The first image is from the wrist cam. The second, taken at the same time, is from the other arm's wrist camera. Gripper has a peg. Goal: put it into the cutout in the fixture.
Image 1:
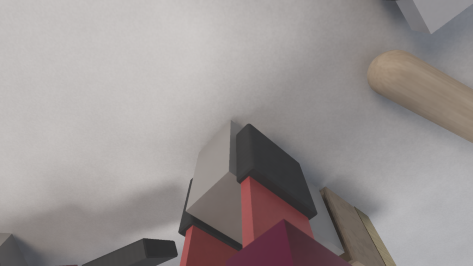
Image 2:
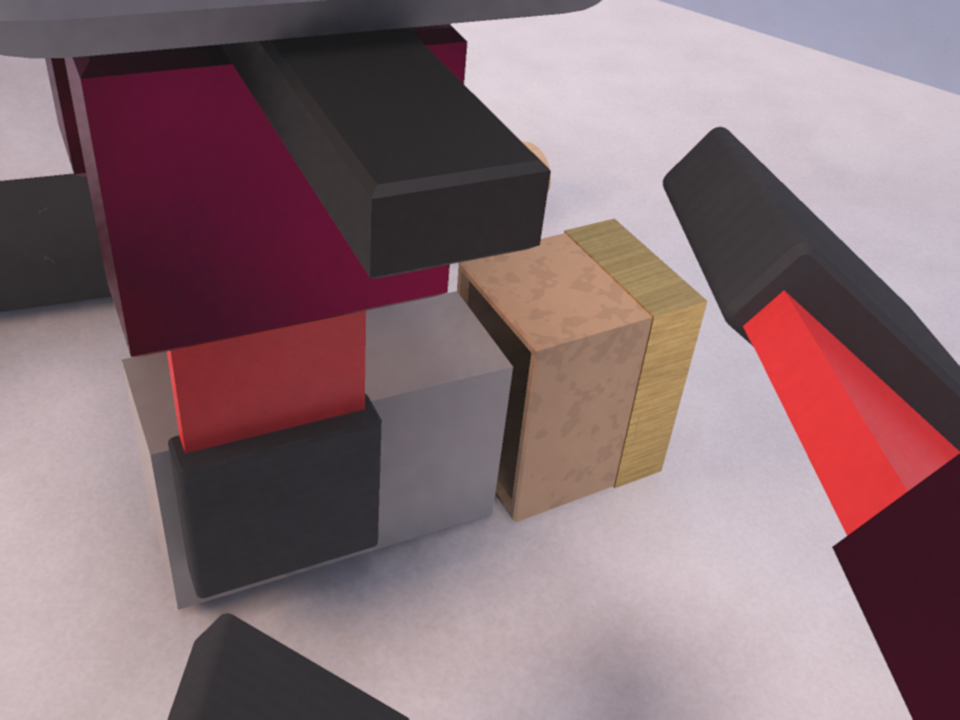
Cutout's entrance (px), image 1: (314, 234)
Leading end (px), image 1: (310, 229)
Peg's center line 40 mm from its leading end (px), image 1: (232, 175)
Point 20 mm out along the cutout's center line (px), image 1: (276, 210)
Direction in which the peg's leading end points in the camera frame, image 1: [0.75, 0.57, 0.33]
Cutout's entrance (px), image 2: (486, 394)
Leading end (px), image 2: (474, 405)
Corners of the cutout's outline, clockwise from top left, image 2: (463, 279), (527, 354), (507, 503), (453, 426)
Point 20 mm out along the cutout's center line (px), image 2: (367, 430)
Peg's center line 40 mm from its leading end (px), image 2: (218, 470)
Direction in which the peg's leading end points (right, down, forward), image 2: [0.90, -0.21, 0.38]
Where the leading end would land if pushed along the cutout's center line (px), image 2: (485, 401)
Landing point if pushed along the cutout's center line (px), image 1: (313, 231)
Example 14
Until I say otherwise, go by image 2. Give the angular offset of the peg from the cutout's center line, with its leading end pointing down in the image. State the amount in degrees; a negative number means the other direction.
2.7
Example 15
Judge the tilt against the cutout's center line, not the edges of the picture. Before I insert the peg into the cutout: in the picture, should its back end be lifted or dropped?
Dropped
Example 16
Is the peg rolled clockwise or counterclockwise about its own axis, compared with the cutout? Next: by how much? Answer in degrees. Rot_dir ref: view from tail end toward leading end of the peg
0.0 degrees
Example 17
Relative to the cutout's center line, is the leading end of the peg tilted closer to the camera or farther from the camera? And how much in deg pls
Closer, 1.1 degrees
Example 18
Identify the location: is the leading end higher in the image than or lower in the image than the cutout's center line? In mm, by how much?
Lower, 1.1 mm
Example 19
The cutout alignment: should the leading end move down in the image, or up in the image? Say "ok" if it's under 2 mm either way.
ok
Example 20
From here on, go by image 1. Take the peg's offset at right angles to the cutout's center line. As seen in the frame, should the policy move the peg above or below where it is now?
Below
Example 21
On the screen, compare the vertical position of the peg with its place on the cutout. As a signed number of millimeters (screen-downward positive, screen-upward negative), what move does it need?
+0.9 mm
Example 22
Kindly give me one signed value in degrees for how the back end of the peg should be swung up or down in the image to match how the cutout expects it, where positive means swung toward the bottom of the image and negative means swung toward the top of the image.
+1.7°
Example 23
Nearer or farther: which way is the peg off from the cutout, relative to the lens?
Farther
